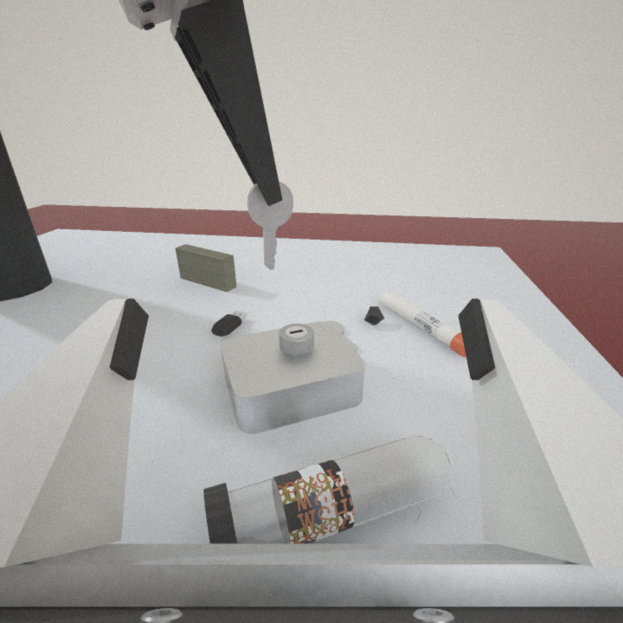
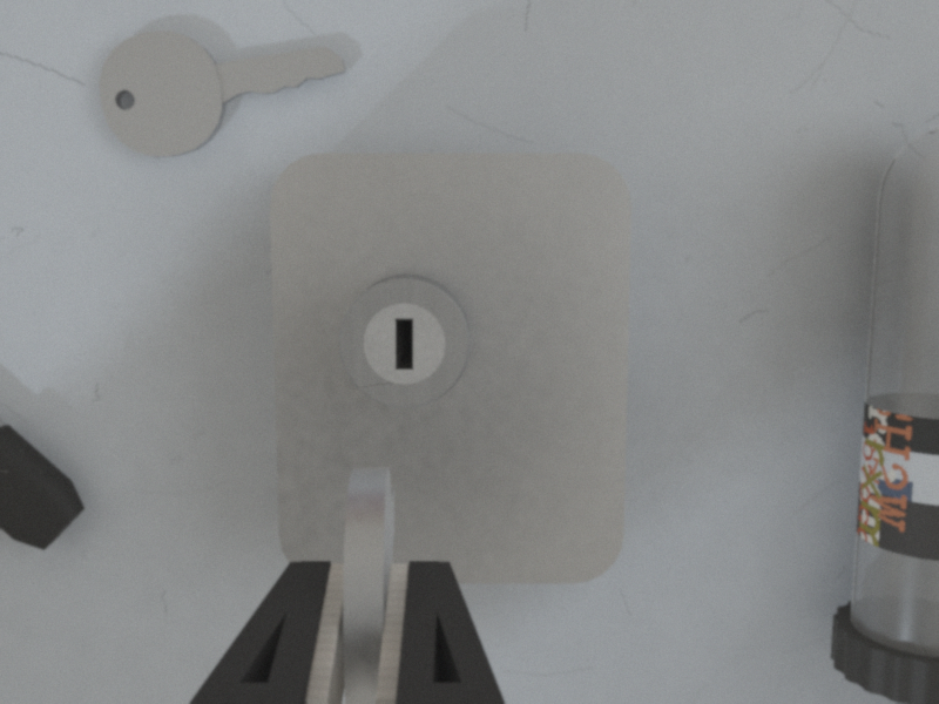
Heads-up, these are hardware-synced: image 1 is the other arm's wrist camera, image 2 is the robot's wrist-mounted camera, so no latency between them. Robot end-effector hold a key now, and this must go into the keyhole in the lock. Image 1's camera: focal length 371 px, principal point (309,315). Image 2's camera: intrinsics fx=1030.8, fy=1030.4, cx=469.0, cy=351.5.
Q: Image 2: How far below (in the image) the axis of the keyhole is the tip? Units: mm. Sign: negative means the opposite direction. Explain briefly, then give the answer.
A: Tip at (385,496), keyhole at (404,344)
Gap along the axis ≈ 46.2 mm
Pushed straight in, it lands at (406,423)
Its miss has a component of 79.4 px down in the image
Scale that way ≈ 5.52 px/mm
Offset = 79.4 / 5.52 = 14.4 mm
Answer: 14.4
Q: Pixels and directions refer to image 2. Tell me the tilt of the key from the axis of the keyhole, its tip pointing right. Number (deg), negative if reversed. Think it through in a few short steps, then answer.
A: Tip at (385,496)
50 mm back along its center line: (363,645)
If it were straight, that would be at (338,660)
The difference has a component of 25.0 px right
At about 11.49 px/mm, that's 25.0 / 11.49 = 2.2 mm
Its rear end leans asin(2.2 / 50) = 3° that way, so its tip points left
Answer: -3
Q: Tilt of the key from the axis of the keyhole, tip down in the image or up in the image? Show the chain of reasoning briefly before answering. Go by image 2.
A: Tip at (385,496)
50 mm back along its center line: (363,645)
If it were straight, that would be at (338,660)
The difference has a component of 14.9 px up in the image
At about 10.87 px/mm, that's 14.9 / 10.87 = 1.4 mm
Its rear end leans asin(1.4 / 50) = 2° that way, so its tip points down in the image
Answer: Down
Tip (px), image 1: (271,268)
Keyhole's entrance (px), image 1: (296,331)
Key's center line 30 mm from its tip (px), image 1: (270,218)
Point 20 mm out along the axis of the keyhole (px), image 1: (295,304)
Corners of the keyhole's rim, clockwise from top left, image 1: (289,331), (302,329), (303,331), (290,334)
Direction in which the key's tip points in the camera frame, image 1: [-0.04, 0.87, 0.50]
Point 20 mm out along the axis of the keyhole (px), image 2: (396,361)
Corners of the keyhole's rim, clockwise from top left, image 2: (395,318), (413,318), (413,369), (395,369)
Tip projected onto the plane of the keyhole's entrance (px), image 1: (275,335)
